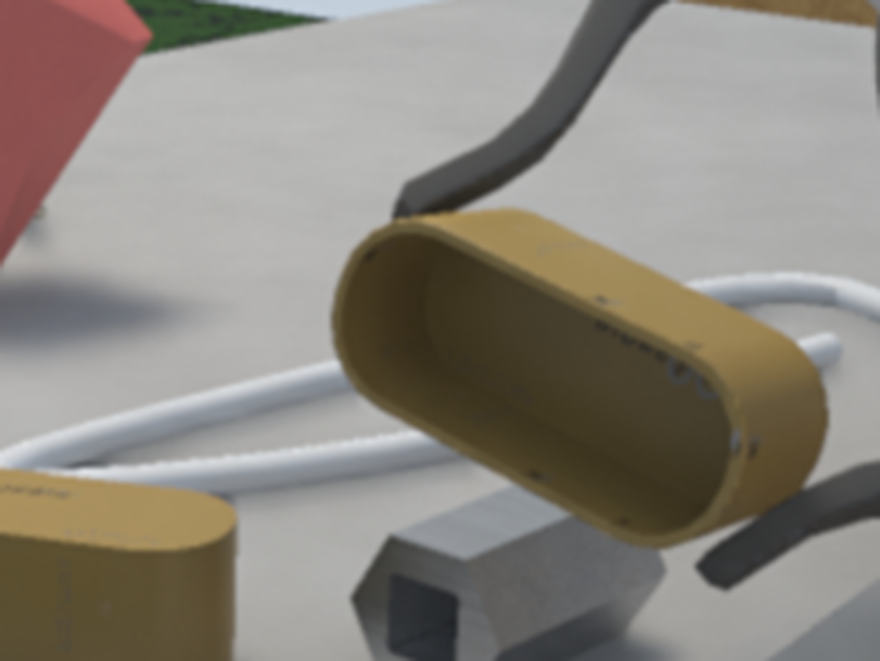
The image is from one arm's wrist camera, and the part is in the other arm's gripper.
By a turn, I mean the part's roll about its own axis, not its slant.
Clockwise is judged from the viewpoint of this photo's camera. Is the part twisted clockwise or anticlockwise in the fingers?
Anticlockwise
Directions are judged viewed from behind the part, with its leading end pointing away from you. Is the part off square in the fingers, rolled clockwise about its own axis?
Yes
